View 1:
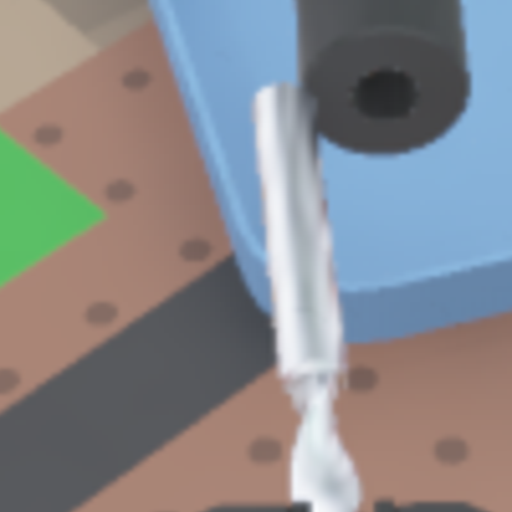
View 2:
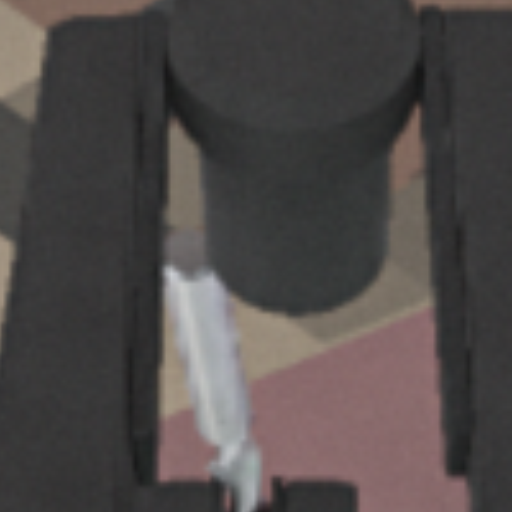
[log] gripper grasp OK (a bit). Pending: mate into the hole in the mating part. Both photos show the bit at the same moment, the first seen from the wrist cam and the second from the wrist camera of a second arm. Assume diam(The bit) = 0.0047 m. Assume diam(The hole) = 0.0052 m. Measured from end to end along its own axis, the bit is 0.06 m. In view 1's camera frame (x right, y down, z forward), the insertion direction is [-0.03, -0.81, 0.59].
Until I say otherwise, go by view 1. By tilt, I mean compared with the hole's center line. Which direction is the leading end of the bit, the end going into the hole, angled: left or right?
left
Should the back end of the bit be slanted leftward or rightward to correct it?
It should be slanted leftward.
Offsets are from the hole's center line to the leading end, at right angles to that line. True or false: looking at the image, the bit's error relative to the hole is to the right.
False
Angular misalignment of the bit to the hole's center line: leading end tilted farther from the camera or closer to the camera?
Closer
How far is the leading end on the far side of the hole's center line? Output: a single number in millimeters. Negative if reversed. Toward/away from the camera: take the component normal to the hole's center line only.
-0.5
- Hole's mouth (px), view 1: (385,96)
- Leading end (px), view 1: (283,100)
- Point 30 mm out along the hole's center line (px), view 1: (407,399)
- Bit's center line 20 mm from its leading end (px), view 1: (306,307)
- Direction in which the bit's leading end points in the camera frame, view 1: [-0.09, -0.85, 0.53]
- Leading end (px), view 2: (188,250)
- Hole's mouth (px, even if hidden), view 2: (297,242)
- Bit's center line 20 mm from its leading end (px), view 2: (216,382)
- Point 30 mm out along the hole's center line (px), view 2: (301,457)
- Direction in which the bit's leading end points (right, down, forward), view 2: [-0.06, -0.61, -0.79]
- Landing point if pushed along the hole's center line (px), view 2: (188,248)
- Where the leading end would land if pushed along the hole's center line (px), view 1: (283,97)
